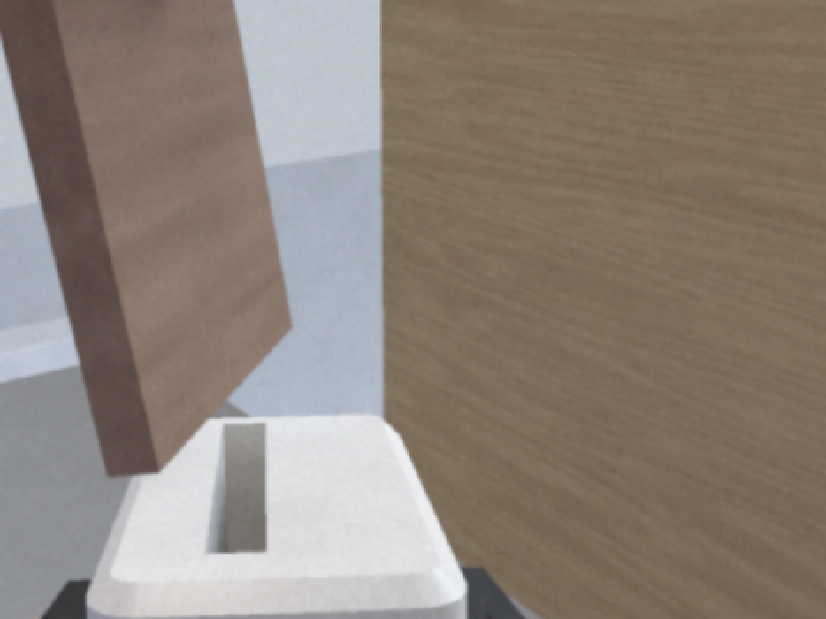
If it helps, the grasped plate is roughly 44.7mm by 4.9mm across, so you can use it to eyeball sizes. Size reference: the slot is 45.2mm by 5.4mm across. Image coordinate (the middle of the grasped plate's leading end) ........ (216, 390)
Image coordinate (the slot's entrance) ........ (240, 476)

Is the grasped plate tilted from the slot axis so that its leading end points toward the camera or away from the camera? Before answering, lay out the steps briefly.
If it were straight, the grasped plate would be seen about 77° from end-on
It's seen about 74° from end-on
Its tail end leans 77 - 74 = 3° toward the camera, so its leading end points away from the camera
So: Away
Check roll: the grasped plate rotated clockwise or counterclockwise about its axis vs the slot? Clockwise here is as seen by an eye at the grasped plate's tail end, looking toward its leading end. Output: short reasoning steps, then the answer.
Across its leading end, its midline runs from (193, 393) to (238, 388)
Matched to the slot, that would run from (192, 395) to (239, 386)
So it's rolled about 16° clockwise
So: Clockwise
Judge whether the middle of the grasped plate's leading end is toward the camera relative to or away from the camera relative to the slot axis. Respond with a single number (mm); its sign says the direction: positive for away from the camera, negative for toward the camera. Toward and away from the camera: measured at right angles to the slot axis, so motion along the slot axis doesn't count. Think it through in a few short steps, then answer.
Leading end at (216, 390), slot at (240, 476)
Gap along the axis ≈ 9.9 mm
Pushed straight in, it lands at (220, 483)
Its miss has a component of 6.7 px toward the camera
Scale that way ≈ 2.82 px/mm
Offset = 6.7 / 2.82 = 2.4 mm
So: -2.4
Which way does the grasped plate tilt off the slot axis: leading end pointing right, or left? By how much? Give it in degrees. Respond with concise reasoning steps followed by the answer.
Leading end at (216, 390)
30 mm back along its center line: (153, 87)
If it were straight, that would be at (203, 82)
The difference has a component of 49.0 px left
At about 10.65 px/mm, that's 49.0 / 10.65 = 4.6 mm
Its tail end leans asin(4.6 / 30) = 9° that way, so its leading end points right
So: Right, 9°
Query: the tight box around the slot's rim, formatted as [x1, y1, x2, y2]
[204, 422, 266, 554]
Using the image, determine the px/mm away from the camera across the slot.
2.8
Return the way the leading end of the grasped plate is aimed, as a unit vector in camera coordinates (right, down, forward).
[0.17, 0.93, 0.31]
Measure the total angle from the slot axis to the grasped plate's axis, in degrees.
9°
